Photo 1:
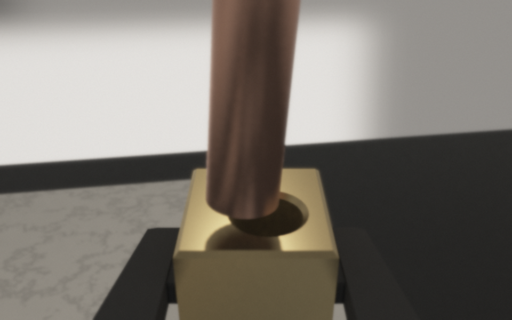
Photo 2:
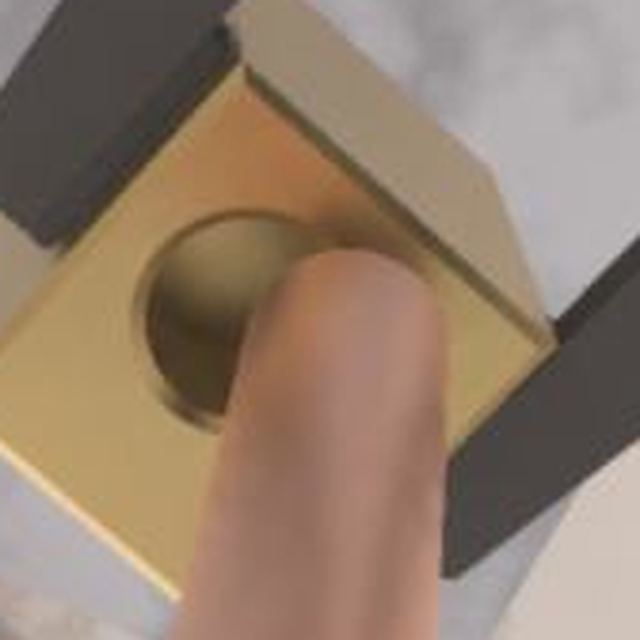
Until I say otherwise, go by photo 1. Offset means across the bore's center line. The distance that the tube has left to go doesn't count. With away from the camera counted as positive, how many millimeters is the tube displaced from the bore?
-3.7 mm
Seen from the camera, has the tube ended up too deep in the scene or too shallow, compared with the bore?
Too shallow
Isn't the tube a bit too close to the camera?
Yes
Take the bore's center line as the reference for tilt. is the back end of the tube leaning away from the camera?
yes
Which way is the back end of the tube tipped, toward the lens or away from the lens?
Away from the lens
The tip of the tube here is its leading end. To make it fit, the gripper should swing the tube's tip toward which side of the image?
Right
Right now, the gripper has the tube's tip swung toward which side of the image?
Left
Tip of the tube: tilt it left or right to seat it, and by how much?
Right by 4°
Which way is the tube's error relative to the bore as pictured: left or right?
Left
